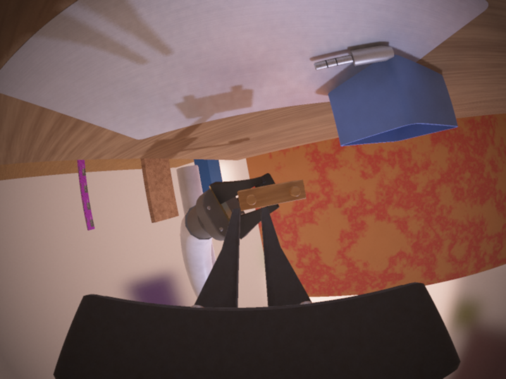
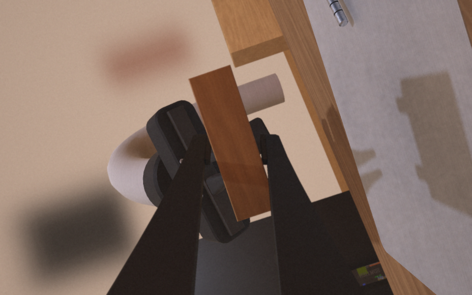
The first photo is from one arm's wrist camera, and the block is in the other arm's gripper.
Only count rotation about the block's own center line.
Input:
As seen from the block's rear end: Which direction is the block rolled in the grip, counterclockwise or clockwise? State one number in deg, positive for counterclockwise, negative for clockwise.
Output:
18.6
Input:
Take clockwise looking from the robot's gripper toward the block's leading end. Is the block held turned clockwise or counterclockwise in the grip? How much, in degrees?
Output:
Counterclockwise, 18.6°
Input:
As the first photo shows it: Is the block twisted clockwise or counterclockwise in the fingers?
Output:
Clockwise
